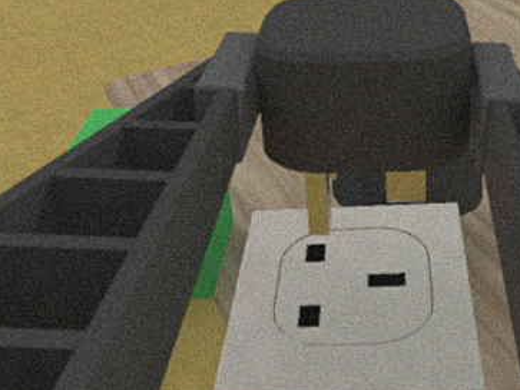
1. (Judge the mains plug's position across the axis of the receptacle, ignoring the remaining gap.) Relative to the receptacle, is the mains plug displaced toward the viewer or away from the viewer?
Toward the viewer
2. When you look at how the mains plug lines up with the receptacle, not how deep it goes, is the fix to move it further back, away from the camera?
Yes
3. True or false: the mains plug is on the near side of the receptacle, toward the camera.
True
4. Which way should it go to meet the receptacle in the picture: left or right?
Left
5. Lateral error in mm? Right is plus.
5 mm
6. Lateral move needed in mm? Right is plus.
-5 mm
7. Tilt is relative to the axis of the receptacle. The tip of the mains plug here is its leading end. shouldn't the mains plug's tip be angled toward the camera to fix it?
no
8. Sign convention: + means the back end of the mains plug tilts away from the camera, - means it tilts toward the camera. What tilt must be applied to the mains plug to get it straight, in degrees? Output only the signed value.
-3
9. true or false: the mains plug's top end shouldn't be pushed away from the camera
true
